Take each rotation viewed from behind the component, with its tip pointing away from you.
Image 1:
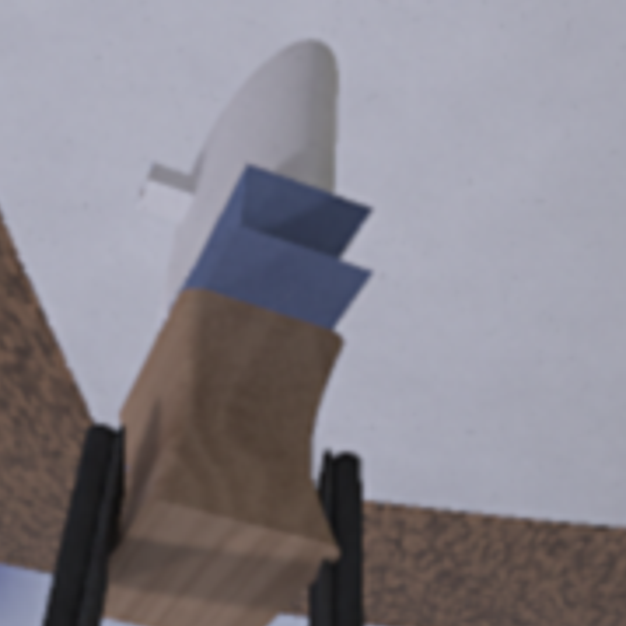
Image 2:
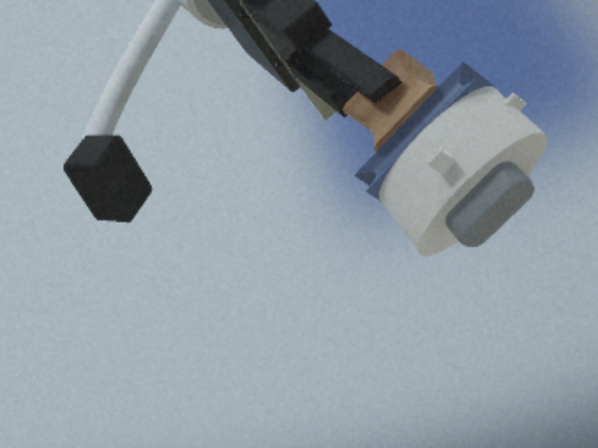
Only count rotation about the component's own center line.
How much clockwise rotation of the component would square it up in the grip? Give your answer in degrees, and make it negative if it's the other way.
-16.3

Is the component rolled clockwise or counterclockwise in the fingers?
clockwise
